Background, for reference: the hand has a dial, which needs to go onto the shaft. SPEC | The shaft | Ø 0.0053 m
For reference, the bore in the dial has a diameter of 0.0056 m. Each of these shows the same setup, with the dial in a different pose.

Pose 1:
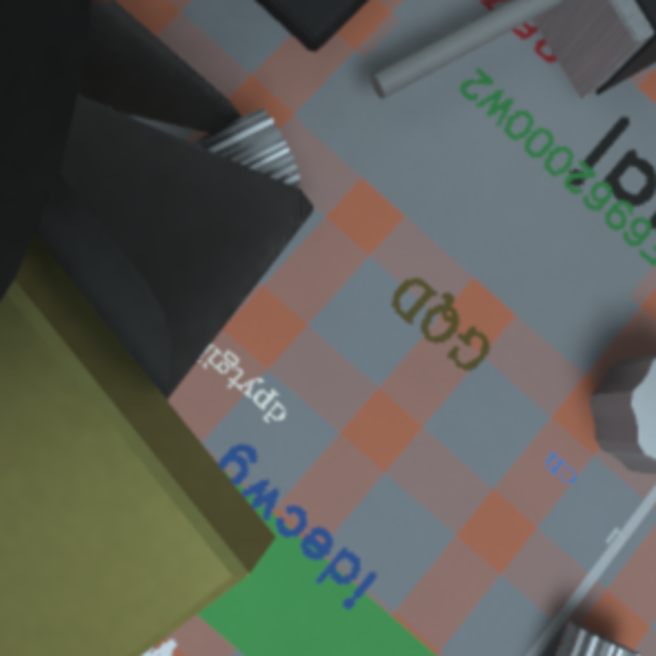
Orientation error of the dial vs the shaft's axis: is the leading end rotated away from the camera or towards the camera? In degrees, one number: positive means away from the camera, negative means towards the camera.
-1
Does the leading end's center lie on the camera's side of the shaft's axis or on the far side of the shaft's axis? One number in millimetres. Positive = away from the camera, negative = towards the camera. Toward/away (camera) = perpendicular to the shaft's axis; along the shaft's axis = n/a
-3
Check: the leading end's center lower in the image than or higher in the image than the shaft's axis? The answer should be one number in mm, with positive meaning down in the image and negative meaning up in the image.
1

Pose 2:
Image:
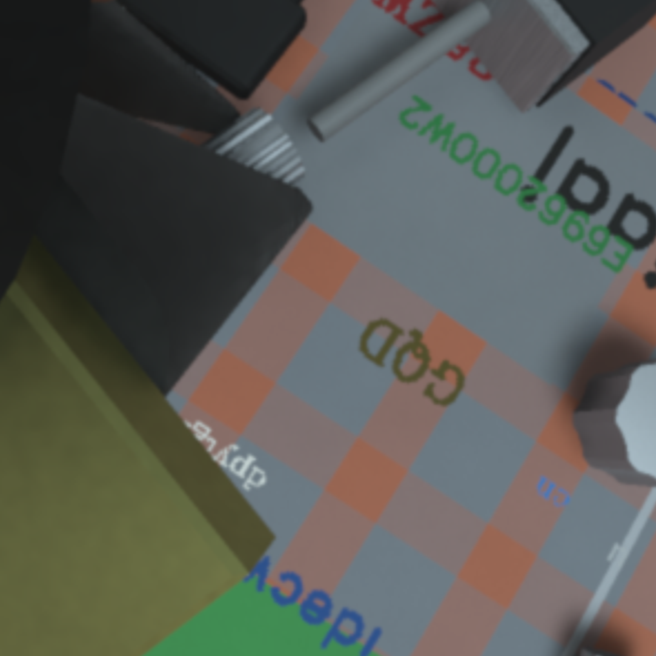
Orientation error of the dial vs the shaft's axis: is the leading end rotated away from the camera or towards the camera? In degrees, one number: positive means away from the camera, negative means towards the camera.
0
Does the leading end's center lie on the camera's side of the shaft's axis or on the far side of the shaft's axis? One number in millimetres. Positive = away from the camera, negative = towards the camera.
1
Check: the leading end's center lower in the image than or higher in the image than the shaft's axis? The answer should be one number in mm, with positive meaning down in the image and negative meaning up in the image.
-2

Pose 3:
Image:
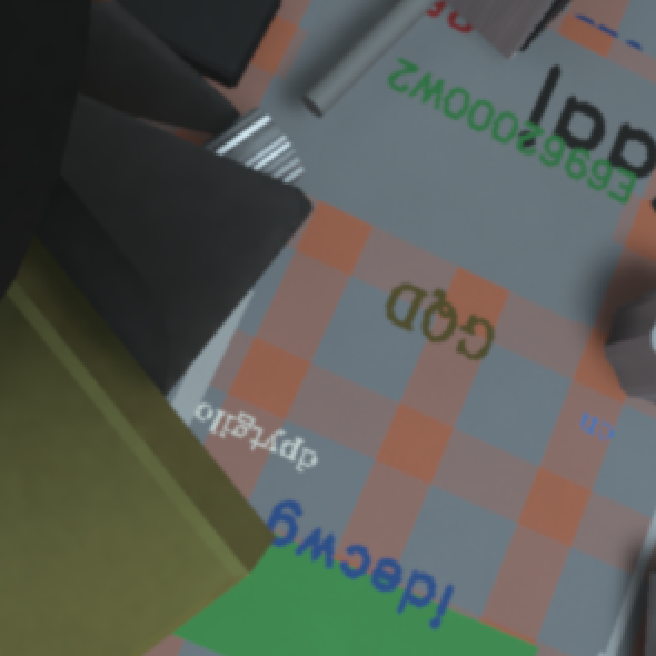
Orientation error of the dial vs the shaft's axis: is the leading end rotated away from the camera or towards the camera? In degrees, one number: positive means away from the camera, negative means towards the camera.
-4
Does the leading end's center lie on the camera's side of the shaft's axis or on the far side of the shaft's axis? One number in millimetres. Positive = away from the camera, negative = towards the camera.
1
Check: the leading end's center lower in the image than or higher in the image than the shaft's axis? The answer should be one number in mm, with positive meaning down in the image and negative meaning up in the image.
0
